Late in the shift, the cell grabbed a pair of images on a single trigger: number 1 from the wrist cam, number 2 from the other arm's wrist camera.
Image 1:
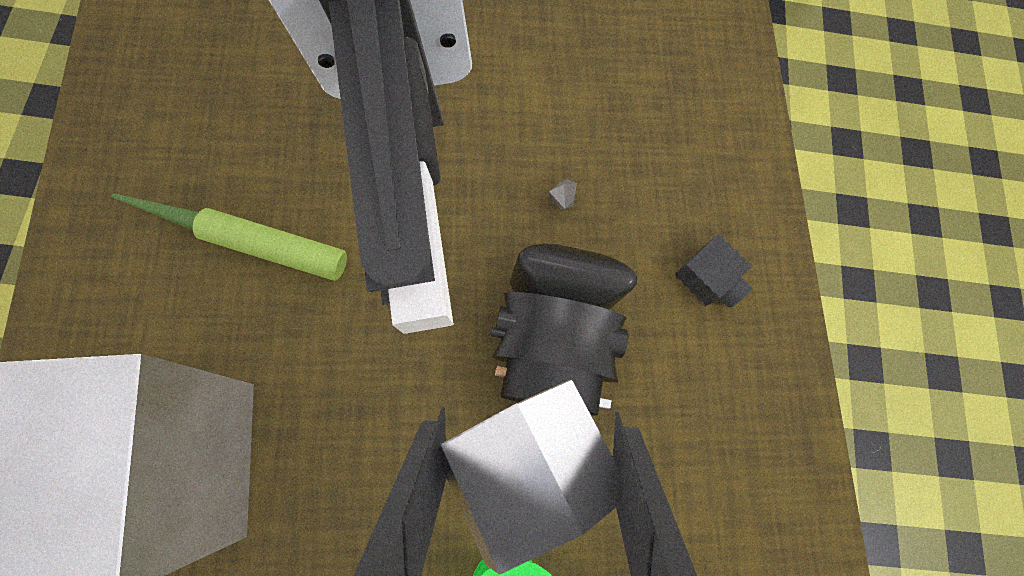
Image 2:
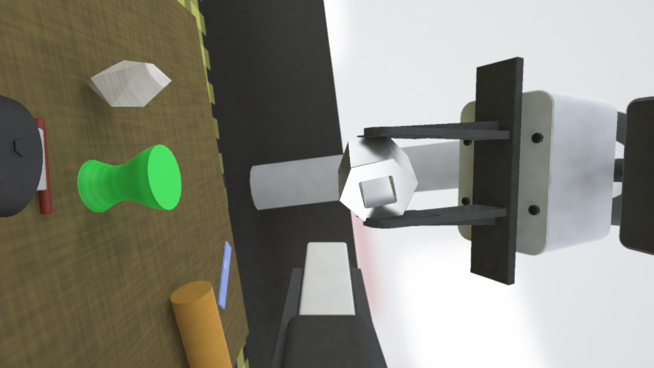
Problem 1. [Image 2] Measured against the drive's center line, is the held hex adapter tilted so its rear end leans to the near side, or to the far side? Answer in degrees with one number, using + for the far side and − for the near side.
-17

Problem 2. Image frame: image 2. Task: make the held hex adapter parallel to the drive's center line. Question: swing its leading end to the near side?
yes

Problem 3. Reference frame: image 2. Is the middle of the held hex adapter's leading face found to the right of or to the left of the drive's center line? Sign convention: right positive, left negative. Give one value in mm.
22

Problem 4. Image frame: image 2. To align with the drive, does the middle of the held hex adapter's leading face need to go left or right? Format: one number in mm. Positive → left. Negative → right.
22

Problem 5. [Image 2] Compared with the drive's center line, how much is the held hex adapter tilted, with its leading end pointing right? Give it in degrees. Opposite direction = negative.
-4

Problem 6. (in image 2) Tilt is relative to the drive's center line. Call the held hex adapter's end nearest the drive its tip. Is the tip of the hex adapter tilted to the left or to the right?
The tip is tilted to the left.

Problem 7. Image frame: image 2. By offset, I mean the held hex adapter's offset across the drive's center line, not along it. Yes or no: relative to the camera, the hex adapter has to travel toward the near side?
No

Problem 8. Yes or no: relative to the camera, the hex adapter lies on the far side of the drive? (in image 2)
No

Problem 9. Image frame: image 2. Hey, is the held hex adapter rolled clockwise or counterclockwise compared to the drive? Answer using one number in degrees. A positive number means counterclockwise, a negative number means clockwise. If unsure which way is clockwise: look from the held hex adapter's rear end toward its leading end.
-15

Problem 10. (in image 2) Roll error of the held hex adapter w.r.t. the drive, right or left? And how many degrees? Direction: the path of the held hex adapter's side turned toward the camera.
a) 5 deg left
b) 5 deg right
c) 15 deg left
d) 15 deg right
c
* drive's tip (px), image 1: (424, 324)
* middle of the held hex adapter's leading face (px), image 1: (501, 416)
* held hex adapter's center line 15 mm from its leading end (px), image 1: (537, 490)
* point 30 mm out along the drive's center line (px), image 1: (441, 453)
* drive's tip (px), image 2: (327, 260)
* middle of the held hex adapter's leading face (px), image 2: (378, 192)
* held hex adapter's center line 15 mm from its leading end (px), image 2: (374, 172)
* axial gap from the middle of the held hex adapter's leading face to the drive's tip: 25 mm
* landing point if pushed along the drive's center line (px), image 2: (389, 215)
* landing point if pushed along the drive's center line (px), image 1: (481, 294)

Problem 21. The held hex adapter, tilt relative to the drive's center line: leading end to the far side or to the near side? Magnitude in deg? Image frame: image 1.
far side, 2 deg

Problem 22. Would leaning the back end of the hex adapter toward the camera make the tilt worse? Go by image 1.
Yes
